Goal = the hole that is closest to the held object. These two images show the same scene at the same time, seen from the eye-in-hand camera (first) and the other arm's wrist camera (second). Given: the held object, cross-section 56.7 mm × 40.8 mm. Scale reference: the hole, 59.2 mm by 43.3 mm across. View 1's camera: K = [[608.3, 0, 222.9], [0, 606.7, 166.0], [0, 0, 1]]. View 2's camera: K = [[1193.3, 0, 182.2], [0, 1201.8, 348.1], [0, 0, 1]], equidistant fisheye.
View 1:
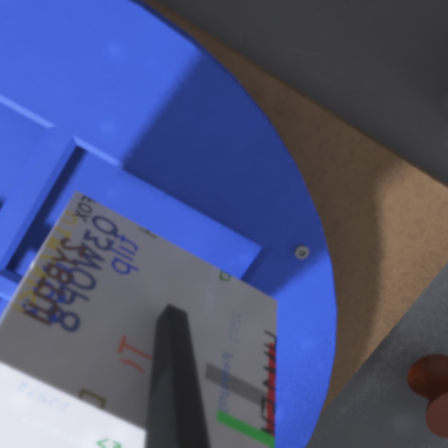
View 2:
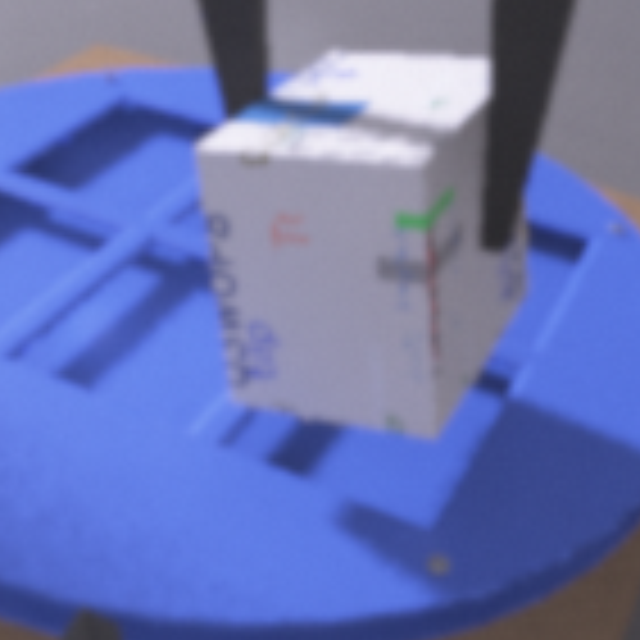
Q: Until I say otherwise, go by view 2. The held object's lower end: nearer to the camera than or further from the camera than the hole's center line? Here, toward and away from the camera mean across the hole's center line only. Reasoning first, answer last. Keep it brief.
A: View 2: leading end at [388, 346], hole at [385, 402]
View 1: leading end at [141, 298], hole at [134, 259]
Let g be the gap along the axis, d the offset away from view 2's camera, and s the offset to the right in view 2
s ≈ -1.3 mm
In view 2 it looks 10.9 mm out along the axis: 0.8 g + 0.61 d = 10.9
In view 1 it looks 3.6 mm across the axis (right is positive): -1.0 d + 0.06 s = 3.6
Solving: g = 16.4 mm, d = -3.7 mm
Answer: nearer
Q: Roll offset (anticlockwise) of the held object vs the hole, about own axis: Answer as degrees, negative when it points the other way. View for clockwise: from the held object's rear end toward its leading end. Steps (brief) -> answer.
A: Across its leading end, its midline runs from [296, 332] to [486, 361]
Matched to the hole, that would run from [296, 332] to [486, 361]
So it's rolled about 0°
Answer: 0
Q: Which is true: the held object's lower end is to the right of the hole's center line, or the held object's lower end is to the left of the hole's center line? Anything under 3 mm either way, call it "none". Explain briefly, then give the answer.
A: Leading end at [388, 346], hole at [385, 402]
Gap along the axis ≈ 16.5 mm
Pushed straight in, it lands at [377, 412]
Its miss has a component of 6.3 px to the left
Scale that way ≈ 4.82 px/mm
Offset = 6.3 / 4.82 = 1.3 mm
Answer: none
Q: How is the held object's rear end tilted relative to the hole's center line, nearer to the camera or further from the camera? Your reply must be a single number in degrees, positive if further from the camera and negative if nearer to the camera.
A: 5
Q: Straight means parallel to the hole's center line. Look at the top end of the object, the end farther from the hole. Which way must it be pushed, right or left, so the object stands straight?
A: Right
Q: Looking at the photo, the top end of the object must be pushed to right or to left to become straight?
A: right
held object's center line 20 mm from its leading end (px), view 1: [123, 357]
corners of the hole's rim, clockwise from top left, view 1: [76, 145], [263, 249], [184, 359], [3, 270]
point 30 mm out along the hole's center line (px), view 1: [122, 321]
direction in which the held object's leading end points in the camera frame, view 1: [0.09, -0.50, 0.86]
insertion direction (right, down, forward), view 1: [-0.04, -0.34, 0.94]
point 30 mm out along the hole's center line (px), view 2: [406, 279]
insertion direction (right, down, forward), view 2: [-0.04, 0.81, 0.59]
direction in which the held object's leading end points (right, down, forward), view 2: [0.14, 0.87, 0.47]
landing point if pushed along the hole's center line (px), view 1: [146, 266]
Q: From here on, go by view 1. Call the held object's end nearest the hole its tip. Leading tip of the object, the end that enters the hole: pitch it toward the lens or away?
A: Away
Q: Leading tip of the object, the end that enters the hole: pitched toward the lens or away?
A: Toward the lens
